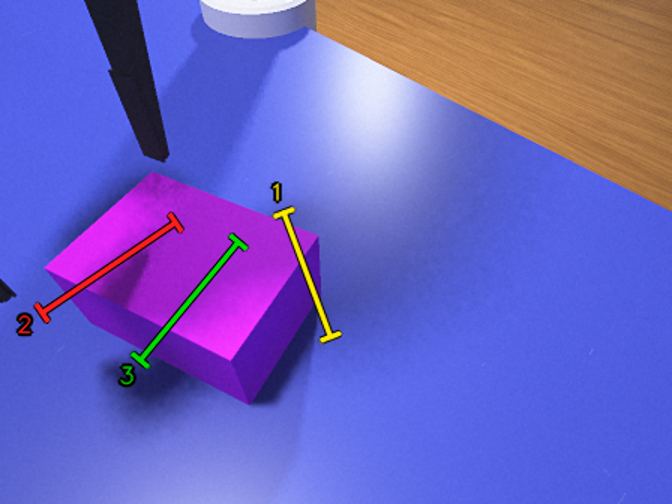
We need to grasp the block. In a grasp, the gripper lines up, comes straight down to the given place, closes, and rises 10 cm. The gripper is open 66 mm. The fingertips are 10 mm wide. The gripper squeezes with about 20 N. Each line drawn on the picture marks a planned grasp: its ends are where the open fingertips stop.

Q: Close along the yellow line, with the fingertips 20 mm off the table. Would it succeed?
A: No
